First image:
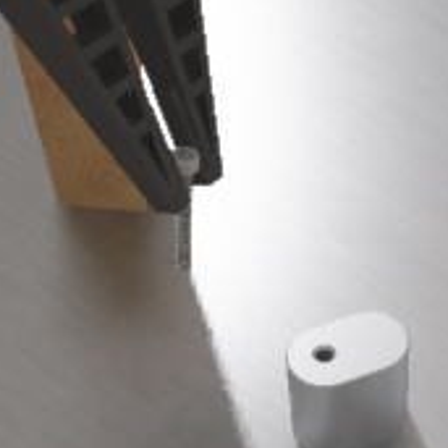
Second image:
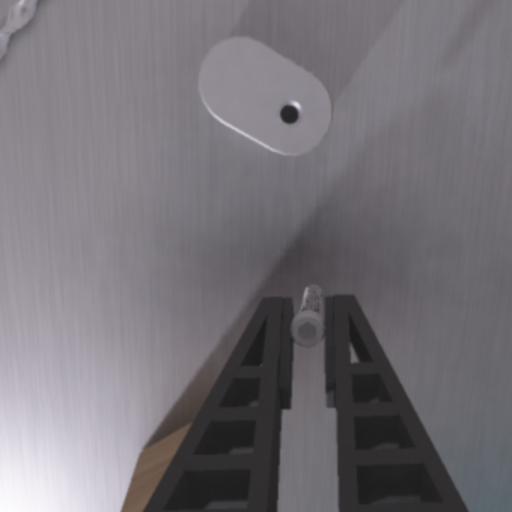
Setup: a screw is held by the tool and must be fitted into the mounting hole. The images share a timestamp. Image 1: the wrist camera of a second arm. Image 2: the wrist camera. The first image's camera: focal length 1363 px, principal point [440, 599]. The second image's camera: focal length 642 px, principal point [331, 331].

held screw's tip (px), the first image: [184, 266]
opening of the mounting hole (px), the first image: [324, 353]
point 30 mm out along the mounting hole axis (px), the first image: [319, 263]
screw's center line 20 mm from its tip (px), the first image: [184, 199]
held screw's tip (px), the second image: [313, 292]
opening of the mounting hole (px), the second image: [289, 114]
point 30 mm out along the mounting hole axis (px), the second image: [299, 114]
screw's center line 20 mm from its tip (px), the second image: [310, 314]
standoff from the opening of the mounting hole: 8.3 mm
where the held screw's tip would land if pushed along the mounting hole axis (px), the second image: [310, 283]
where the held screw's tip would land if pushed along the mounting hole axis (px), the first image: [188, 290]
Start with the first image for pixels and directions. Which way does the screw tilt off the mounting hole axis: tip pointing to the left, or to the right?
left
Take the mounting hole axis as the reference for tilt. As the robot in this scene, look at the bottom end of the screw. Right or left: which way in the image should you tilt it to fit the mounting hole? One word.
right
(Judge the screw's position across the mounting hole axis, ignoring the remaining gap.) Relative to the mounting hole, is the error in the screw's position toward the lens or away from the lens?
Away from the lens
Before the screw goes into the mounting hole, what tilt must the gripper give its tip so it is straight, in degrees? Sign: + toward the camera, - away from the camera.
-3°
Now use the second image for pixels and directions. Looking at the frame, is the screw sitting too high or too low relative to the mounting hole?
Too low
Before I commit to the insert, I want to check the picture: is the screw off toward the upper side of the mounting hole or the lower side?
It's off toward the lower side in the picture.
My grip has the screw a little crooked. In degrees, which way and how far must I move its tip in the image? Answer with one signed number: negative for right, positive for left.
7°
